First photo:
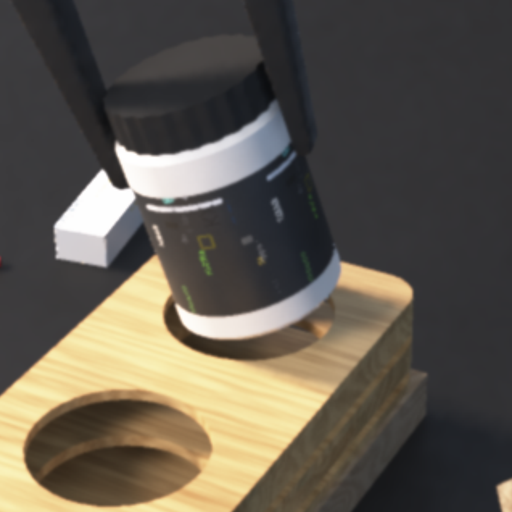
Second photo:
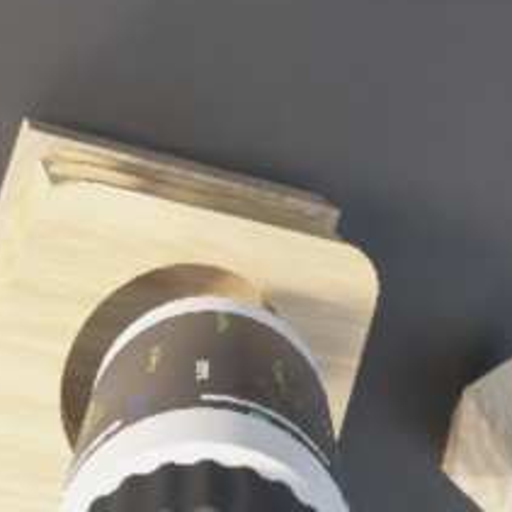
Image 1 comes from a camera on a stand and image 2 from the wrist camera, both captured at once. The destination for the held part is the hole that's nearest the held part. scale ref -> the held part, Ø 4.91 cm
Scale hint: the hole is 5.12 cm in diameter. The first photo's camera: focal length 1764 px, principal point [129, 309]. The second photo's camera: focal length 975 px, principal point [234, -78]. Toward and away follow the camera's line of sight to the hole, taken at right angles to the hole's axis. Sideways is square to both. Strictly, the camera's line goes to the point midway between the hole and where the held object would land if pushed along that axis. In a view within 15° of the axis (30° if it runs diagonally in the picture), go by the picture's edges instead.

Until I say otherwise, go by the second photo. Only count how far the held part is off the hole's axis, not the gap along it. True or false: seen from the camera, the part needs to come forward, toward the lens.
True
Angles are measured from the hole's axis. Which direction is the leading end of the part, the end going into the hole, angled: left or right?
right
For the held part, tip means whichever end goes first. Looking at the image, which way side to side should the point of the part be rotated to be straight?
Left
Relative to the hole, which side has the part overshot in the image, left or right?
Right
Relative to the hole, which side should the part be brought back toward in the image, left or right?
Left
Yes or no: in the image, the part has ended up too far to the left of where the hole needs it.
No
